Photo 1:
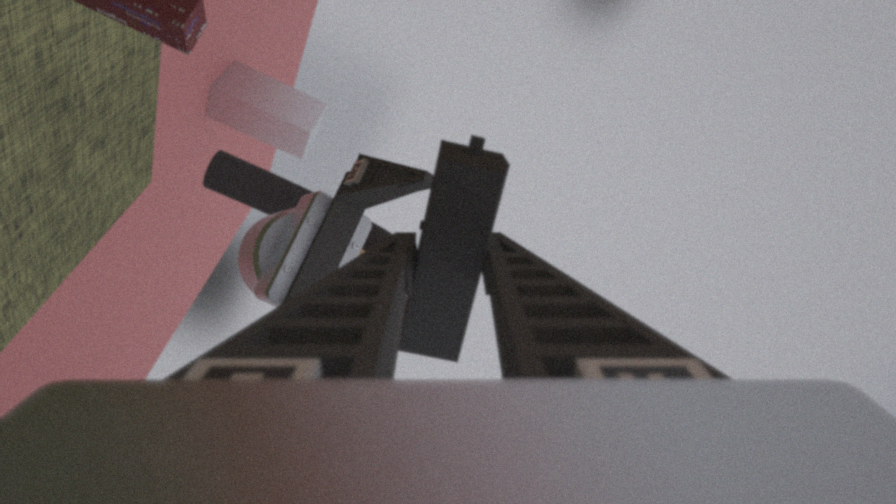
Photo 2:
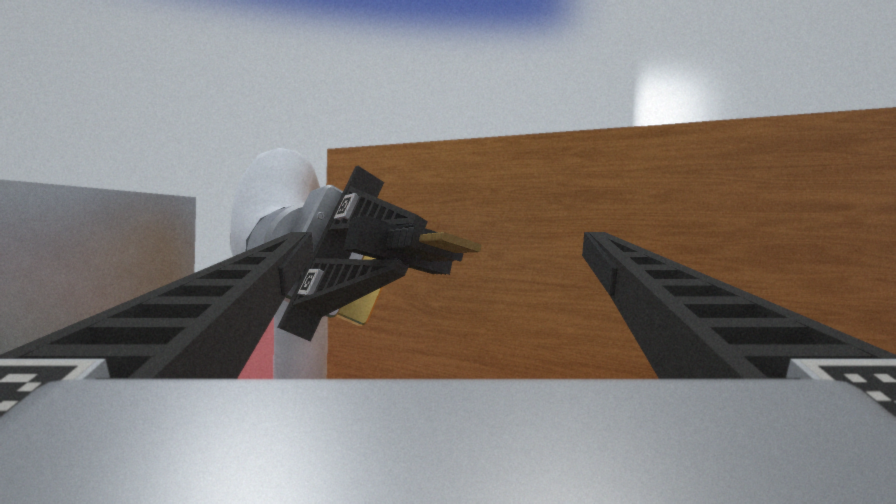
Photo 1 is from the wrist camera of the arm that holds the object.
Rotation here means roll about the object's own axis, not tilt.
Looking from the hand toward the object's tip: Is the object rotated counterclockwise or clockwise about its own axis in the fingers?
clockwise

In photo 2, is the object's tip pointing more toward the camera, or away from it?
toward

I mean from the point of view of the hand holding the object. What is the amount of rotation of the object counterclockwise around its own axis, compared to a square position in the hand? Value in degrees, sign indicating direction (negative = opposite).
-13
